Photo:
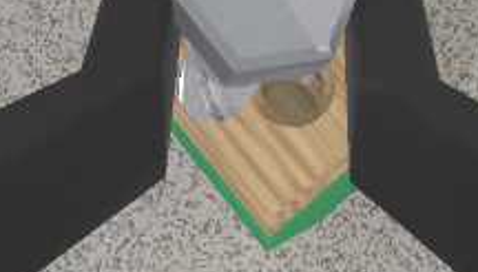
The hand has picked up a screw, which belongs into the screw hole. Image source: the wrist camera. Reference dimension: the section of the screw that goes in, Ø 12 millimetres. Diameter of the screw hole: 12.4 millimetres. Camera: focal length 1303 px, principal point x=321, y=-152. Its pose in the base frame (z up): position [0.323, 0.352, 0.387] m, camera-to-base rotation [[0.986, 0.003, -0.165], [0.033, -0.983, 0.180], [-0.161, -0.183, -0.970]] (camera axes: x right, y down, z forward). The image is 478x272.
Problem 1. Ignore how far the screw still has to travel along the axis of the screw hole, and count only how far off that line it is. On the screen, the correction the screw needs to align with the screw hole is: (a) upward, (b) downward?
(a) upward

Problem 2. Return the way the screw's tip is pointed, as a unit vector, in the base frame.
[-0.31, -0.16, -0.94]

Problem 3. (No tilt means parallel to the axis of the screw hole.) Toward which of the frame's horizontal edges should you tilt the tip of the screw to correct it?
Toward the bottom edge

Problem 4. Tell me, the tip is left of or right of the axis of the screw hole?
Left

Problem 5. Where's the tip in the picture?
x=212, y=87

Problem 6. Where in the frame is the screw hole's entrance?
x=292, y=83

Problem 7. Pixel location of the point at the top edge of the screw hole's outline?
x=293, y=51

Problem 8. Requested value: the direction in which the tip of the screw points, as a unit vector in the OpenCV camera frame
[-0.16, 0.32, 0.93]

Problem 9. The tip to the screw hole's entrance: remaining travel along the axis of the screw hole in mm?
Unclear from nearly end-on: roughly 31 to 57 mm. A side view would settle it.

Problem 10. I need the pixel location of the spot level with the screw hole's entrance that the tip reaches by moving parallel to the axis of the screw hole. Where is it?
x=217, y=122
